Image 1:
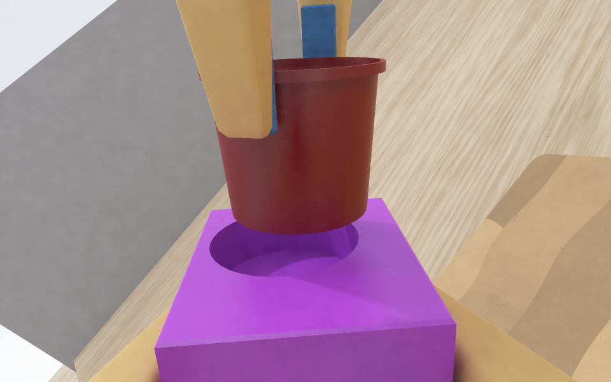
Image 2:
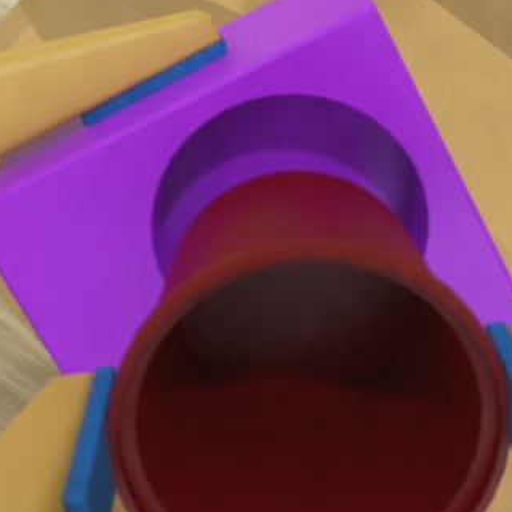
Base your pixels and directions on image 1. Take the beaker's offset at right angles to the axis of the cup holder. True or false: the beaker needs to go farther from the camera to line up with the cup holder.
True

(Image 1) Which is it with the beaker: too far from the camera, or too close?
Too close to the camera, 2.0 mm.

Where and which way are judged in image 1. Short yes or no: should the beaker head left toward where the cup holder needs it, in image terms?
Yes
